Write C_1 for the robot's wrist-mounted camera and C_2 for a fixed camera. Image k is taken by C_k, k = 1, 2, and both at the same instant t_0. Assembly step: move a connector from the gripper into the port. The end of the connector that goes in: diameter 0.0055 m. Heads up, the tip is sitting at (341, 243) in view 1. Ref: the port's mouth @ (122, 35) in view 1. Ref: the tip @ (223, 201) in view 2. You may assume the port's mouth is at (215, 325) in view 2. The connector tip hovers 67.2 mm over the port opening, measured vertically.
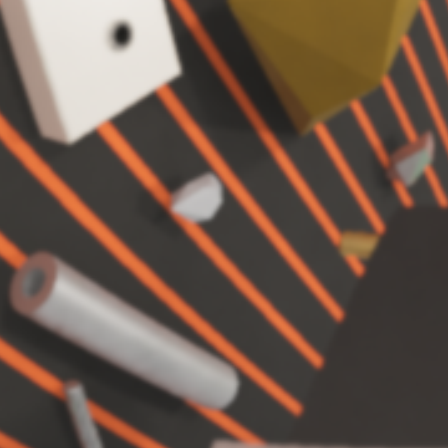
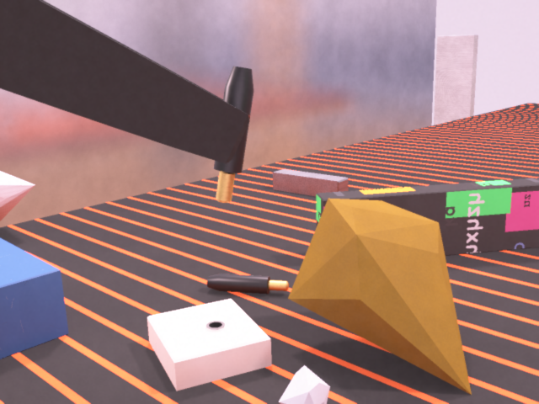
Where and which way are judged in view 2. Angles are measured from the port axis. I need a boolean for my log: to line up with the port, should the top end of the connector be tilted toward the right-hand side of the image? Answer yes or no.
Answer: no
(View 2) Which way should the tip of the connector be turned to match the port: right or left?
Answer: Right
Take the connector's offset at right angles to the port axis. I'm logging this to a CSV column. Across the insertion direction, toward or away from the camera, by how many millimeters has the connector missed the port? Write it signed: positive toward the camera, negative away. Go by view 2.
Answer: 42.3
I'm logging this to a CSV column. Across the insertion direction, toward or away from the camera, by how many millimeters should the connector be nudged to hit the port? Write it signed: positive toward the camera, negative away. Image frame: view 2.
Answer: -42.3
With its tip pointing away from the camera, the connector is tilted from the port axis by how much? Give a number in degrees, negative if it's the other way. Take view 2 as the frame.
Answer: -4
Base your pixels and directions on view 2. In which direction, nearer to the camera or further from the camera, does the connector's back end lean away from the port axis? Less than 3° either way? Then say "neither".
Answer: further
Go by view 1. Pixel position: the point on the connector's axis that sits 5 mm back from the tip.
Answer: (362, 245)
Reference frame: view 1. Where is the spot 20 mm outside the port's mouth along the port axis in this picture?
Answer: (173, 41)
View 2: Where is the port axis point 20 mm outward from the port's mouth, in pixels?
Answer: (213, 283)
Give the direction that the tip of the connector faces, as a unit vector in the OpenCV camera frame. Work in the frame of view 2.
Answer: [-0.15, 0.97, 0.17]
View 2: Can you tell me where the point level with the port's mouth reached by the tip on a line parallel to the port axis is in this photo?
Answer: (232, 374)
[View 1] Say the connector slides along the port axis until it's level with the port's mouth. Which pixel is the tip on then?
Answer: (142, 187)
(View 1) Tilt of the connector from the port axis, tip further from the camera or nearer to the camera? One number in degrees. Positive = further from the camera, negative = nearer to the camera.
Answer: -9
